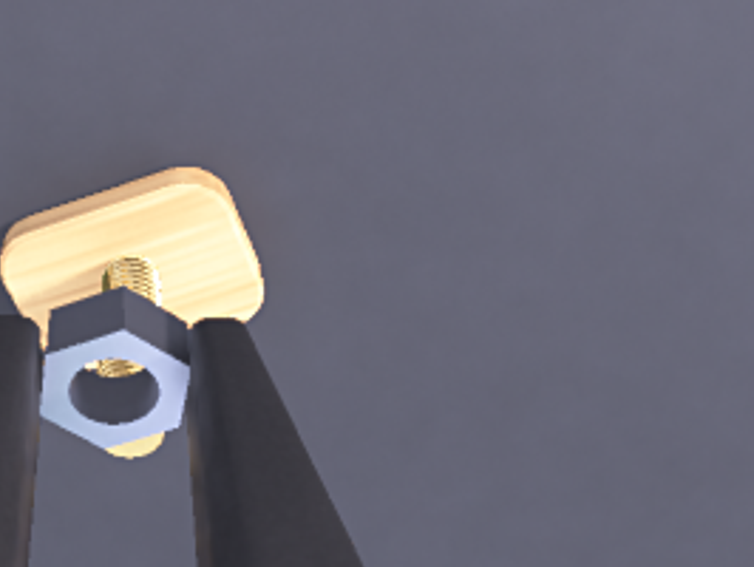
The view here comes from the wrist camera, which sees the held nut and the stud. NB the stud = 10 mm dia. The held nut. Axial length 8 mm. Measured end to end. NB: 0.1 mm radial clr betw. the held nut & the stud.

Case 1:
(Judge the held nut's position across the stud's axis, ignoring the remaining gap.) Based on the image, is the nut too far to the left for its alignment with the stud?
Yes

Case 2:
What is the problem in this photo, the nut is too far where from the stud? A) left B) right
A

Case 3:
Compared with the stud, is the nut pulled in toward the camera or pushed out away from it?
Pulled in

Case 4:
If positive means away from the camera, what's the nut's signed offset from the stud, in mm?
-24.6 mm

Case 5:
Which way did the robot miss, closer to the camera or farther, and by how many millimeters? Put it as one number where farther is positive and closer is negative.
-24.6 mm
